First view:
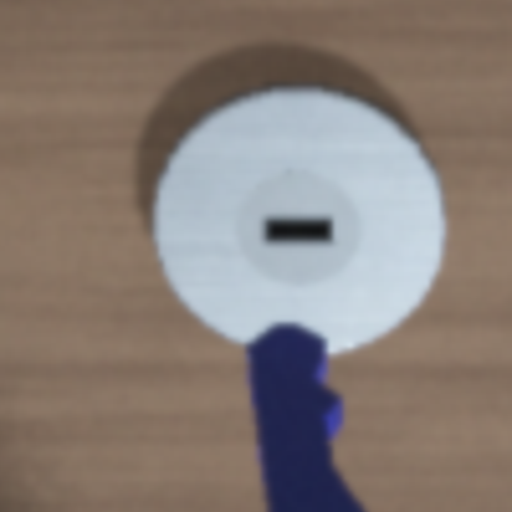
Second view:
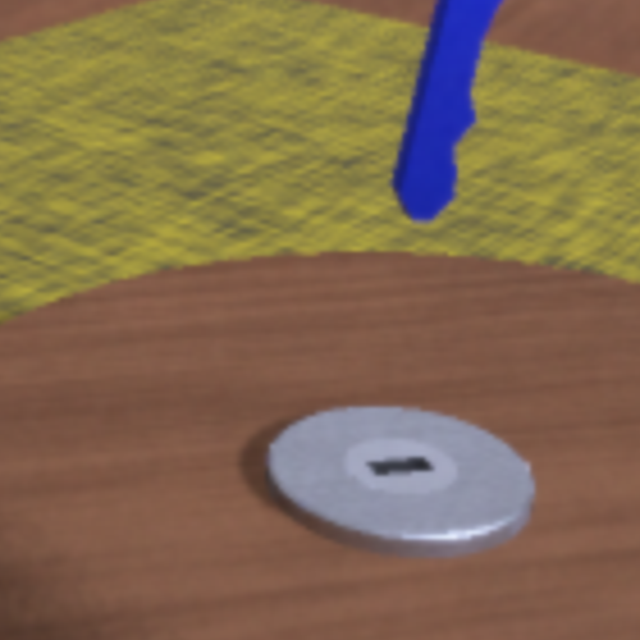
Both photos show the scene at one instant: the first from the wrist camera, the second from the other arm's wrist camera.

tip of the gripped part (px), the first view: (285, 336)
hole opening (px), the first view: (298, 229)
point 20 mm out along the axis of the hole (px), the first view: (289, 325)
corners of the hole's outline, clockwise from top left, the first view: (262, 216), (333, 216), (334, 243), (263, 243)
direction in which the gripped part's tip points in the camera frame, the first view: [-0.14, -0.48, 0.87]
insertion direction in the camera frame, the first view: [0.00, -0.47, 0.88]
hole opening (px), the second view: (400, 466)
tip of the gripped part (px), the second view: (416, 217)
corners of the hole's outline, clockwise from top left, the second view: (365, 462), (424, 456), (435, 469), (376, 476)
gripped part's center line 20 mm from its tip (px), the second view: (463, 37)
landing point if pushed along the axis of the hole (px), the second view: (388, 450)
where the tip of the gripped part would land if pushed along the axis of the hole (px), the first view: (298, 196)
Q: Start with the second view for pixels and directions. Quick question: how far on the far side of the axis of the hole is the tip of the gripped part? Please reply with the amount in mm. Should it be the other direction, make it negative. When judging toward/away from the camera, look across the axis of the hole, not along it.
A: 3.3
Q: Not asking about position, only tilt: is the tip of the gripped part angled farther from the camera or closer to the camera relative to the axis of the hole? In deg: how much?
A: closer, 3°
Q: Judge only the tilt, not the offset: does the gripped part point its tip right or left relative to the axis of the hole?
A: left
